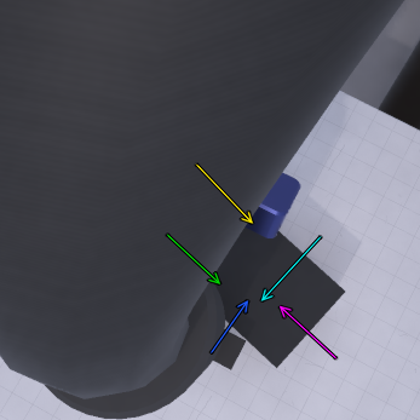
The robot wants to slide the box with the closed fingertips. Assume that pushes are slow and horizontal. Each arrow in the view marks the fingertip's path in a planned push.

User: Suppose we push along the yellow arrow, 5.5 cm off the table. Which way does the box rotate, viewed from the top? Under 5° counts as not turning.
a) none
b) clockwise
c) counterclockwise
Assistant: b
